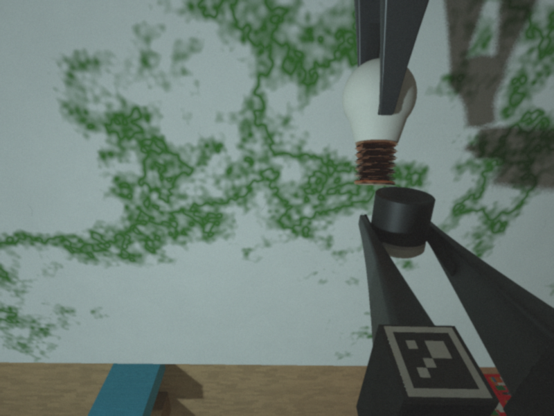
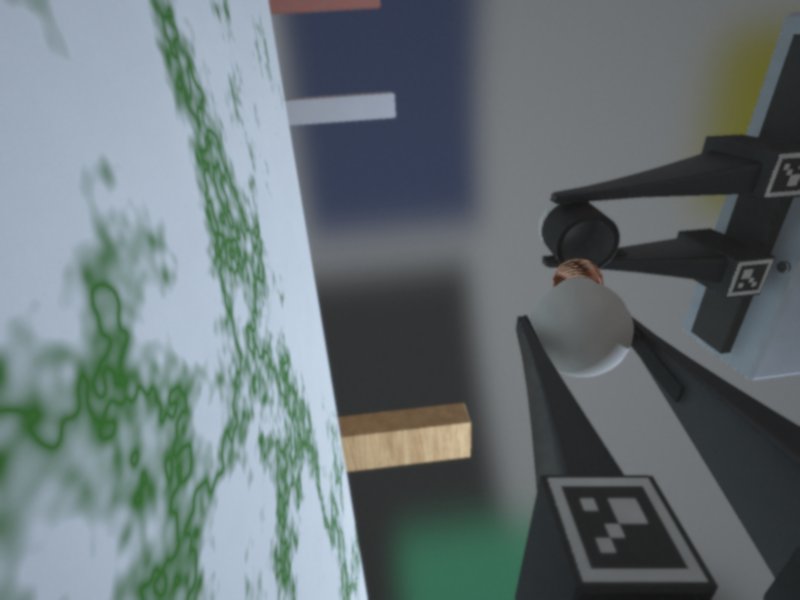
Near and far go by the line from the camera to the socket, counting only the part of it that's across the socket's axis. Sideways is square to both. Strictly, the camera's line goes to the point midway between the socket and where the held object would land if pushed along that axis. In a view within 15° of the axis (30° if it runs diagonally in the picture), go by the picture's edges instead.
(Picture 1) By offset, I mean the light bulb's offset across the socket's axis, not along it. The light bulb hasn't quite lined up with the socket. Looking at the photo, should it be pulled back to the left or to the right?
It should be pulled back to the right.

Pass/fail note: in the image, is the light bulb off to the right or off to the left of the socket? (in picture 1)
Off to the left

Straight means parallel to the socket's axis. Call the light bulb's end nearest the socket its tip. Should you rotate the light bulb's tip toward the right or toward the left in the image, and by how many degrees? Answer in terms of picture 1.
Toward the left, 6°

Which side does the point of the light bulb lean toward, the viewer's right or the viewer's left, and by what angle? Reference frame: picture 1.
The viewer's right, 6°

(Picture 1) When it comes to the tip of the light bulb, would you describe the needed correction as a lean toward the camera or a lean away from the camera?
Away

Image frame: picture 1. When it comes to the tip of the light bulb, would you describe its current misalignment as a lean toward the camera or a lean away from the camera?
Toward

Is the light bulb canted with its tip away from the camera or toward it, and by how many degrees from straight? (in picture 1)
Tip toward the camera, 17°
